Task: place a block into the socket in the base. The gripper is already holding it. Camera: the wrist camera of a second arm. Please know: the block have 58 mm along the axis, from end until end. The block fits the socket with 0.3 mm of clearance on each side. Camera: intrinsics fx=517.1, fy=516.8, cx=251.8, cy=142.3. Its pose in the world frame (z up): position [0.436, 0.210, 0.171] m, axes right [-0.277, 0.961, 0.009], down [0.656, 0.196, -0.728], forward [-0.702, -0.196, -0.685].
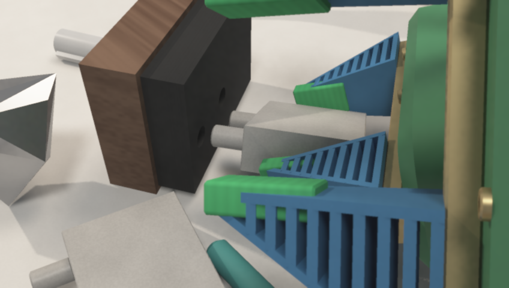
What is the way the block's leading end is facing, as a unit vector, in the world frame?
[0.04, -1.00, -0.03]

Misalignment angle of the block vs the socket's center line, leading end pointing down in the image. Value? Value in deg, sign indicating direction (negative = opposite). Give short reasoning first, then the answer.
Leading end at (223, 127)
30 mm back along its center line: (292, 137)
If it were straight, that would be at (292, 141)
The difference has a component of 3.9 px up in the image
At about 2.43 px/mm, that's 3.9 / 2.43 = 1.6 mm
Its back end leans asin(1.6 / 30) = 3° that way, so its leading end points down in the image
Answer: 3

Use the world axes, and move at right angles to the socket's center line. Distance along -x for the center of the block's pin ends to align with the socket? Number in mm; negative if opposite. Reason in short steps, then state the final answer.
Move down in the image ≈ -3.8 mm, along [0.68, 0.00, -0.73]
Move farther from the camera ≈ 4.3 mm, along [-0.73, 0.00, -0.68]
x: -3.8 × 0.68 + 4.3 × -0.73 = -5.7 mm
Answer: 5.7

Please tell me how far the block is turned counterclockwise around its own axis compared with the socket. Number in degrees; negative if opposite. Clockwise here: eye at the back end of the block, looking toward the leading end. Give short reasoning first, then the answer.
Across its leading end, its midline runs from (222, 136) to (223, 117)
Matched to the socket, that would run from (223, 134) to (222, 119)
So it's rolled about 27° clockwise
Answer: -27

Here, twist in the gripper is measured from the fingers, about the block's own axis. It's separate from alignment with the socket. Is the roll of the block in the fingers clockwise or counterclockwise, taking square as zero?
clockwise

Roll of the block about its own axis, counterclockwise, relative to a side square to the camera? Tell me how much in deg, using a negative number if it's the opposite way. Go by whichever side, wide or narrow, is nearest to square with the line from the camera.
16

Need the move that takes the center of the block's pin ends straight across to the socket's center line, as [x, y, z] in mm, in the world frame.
[-5.7, 0.0, -0.1]

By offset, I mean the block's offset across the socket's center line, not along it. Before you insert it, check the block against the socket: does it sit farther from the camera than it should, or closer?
Closer
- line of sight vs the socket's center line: 74 degrees
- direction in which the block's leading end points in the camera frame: [-0.97, -0.14, 0.19]
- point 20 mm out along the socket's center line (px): (256, 124)
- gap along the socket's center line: 6.9 mm
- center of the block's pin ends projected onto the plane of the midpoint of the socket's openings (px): (207, 124)
